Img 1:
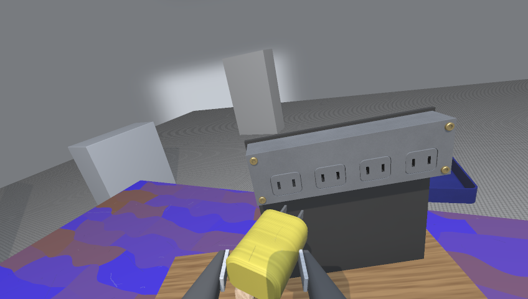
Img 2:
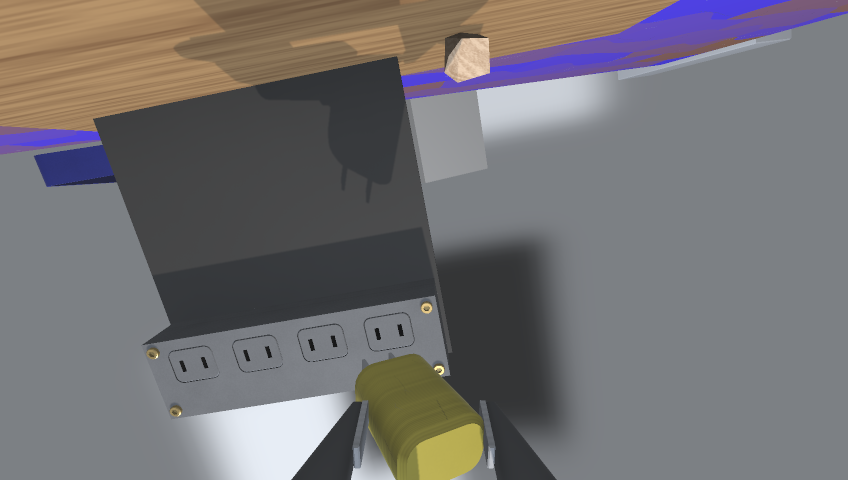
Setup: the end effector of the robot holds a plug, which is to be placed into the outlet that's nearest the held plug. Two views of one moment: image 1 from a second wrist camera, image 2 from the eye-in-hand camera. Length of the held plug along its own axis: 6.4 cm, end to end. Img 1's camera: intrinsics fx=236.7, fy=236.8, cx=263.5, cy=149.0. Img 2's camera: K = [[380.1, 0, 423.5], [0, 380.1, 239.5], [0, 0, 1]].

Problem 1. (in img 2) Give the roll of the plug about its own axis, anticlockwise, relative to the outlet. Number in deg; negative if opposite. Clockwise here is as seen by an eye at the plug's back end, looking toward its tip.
-11
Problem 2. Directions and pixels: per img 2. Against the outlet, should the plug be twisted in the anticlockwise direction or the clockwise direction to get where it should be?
anticlockwise
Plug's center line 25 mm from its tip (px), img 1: (280, 233)
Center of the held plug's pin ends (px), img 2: (376, 361)
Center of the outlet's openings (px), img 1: (286, 184)
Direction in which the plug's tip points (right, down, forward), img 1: [0.45, -0.35, 0.82]
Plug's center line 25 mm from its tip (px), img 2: (398, 390)
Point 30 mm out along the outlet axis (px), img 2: (382, 362)
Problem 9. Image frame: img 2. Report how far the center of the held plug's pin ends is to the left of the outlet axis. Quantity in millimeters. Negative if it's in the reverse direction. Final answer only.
3
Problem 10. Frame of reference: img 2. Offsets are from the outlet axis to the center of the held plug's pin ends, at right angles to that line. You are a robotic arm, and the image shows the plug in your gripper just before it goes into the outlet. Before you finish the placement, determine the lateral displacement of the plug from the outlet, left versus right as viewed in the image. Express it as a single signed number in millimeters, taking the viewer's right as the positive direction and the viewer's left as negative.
-3 mm
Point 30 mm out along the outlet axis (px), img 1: (290, 204)
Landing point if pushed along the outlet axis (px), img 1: (288, 187)
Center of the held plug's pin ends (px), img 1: (294, 210)
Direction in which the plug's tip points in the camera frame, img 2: [-0.45, -0.19, 0.87]
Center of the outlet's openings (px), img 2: (389, 332)
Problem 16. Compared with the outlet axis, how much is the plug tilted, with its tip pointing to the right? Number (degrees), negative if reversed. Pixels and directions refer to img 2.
-26
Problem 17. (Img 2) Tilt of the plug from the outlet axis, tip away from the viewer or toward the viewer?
Away
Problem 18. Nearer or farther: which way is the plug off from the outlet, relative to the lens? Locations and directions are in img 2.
Nearer
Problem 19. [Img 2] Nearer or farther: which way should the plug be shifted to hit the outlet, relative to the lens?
Farther
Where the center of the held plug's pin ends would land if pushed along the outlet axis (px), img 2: (384, 327)
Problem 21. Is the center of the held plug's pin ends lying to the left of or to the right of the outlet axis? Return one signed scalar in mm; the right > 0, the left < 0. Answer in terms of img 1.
2
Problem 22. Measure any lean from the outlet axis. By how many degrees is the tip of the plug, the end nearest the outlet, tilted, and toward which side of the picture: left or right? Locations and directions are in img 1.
27° to the right
